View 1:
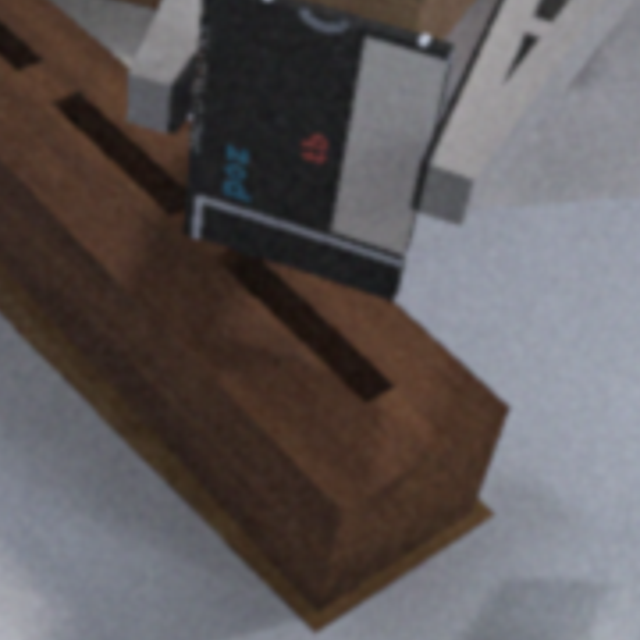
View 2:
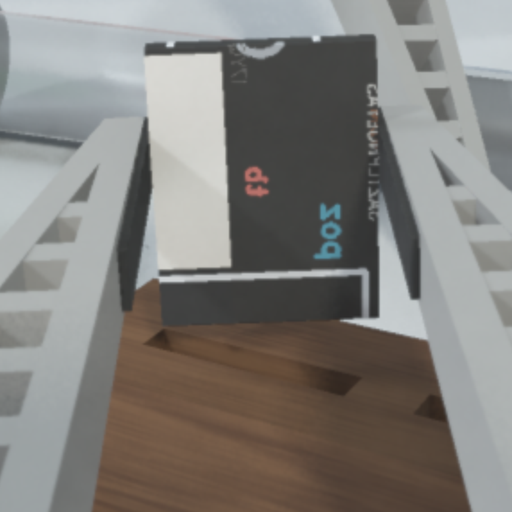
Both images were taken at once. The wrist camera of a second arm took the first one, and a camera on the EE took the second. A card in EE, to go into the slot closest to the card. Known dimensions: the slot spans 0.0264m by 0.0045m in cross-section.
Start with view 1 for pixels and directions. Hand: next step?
Turn the card 31 degrees clockwise, as seen from its back end. Move the card 2 mm right and 2 mm towards the camera. Then push it straight in.
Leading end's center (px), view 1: (290, 262)
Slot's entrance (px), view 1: (301, 319)
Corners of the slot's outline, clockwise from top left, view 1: (212, 256), (243, 242), (397, 386), (365, 404)
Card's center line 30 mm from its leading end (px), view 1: (325, 29)
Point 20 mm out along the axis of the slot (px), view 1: (325, 179)
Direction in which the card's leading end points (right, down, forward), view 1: [-0.10, 0.61, 0.79]
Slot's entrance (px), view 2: (249, 360)
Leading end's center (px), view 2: (270, 318)
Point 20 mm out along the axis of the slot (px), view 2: (241, 196)
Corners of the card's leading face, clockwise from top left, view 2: (163, 318), (377, 310), (379, 319), (162, 327)
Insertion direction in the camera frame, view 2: [0.04, 0.95, 0.31]
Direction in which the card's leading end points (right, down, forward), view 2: [0.04, 0.95, 0.32]
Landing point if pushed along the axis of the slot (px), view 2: (272, 366)
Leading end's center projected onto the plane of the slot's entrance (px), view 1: (284, 301)

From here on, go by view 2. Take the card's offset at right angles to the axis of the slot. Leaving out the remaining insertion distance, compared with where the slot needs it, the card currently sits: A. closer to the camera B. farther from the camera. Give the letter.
A

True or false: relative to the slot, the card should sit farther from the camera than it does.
True

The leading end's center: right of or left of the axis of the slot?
Right

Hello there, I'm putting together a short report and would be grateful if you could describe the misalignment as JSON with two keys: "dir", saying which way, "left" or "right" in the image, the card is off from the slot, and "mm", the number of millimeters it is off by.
{"dir": "right", "mm": 3}
